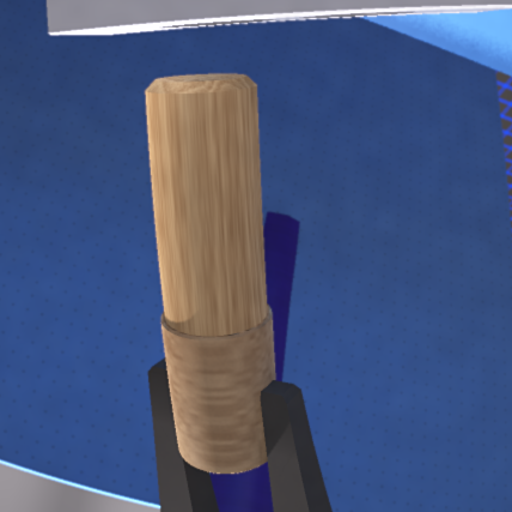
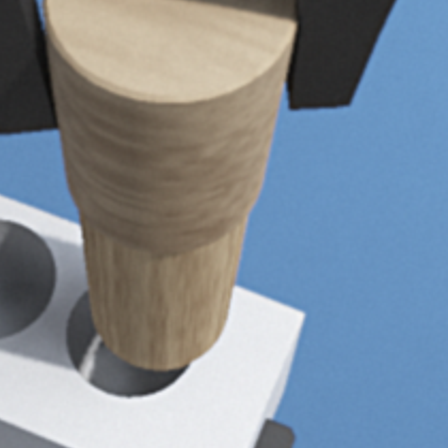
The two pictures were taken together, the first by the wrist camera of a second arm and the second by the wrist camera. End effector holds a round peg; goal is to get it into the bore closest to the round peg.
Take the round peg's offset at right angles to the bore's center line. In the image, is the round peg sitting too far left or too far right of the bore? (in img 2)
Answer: Right
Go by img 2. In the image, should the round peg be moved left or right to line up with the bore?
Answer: Left
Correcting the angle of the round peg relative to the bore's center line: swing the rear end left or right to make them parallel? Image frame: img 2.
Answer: left
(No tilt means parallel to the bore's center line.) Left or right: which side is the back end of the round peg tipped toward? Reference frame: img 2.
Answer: Right
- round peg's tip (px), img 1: (200, 77)
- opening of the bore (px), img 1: (217, 23)
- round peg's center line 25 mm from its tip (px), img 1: (207, 198)
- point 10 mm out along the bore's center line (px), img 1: (220, 74)
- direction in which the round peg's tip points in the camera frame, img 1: [-0.02, -0.99, -0.17]
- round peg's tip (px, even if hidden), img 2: (160, 308)
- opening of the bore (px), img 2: (132, 333)
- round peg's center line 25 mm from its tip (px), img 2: (162, 248)
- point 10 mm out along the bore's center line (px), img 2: (129, 314)
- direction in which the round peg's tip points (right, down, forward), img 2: [-0.09, 0.21, 0.97]
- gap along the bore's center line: 10.5 mm
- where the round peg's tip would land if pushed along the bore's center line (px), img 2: (161, 329)
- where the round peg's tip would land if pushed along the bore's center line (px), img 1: (197, 25)
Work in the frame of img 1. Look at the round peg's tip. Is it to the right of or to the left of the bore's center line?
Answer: left
